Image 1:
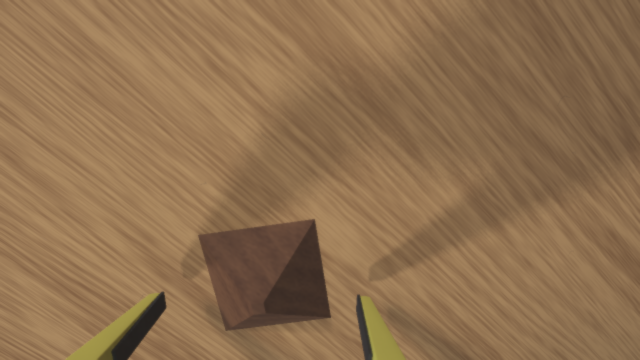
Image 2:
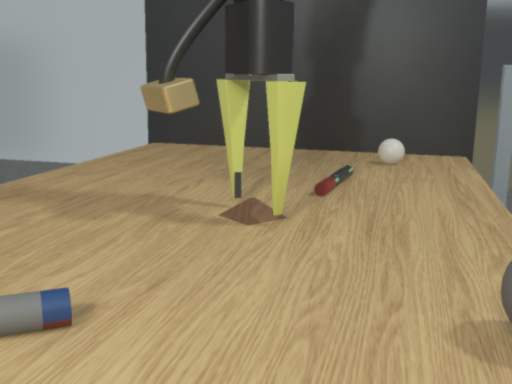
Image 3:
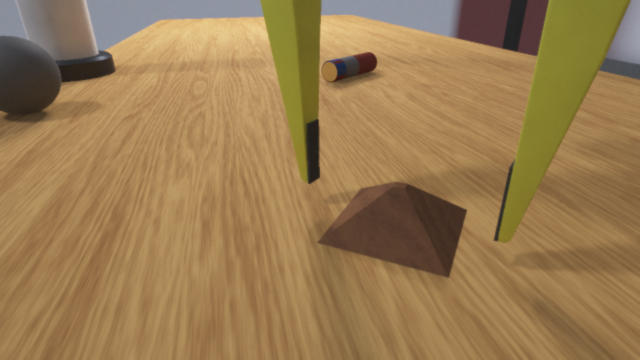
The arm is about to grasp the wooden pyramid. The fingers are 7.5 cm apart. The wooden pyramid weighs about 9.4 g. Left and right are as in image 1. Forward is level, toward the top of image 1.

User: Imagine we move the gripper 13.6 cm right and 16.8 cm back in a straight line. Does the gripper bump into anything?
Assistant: Yes.
